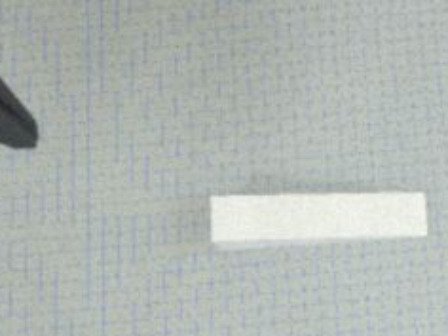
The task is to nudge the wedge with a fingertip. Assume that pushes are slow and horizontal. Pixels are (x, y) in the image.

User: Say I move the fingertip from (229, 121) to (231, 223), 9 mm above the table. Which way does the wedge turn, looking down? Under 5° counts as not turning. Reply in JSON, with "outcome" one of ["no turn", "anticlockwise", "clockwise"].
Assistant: {"outcome": "anticlockwise"}
